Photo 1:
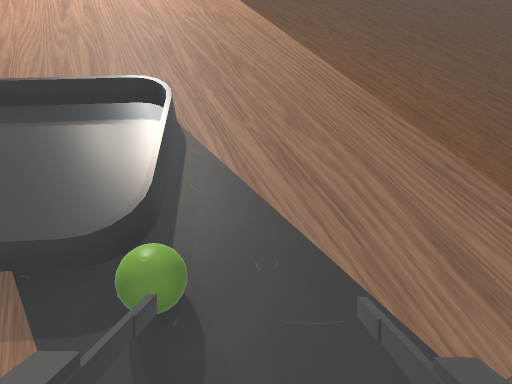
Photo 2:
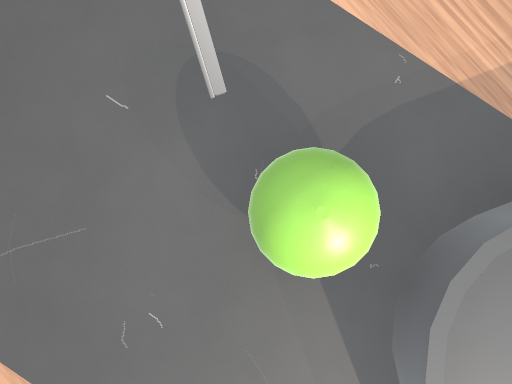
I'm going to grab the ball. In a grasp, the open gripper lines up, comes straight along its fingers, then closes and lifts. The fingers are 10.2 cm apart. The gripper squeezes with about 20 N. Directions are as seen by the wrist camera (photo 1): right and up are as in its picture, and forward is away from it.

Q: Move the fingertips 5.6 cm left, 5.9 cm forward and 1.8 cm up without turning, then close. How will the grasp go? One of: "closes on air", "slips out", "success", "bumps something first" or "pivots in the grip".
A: slips out
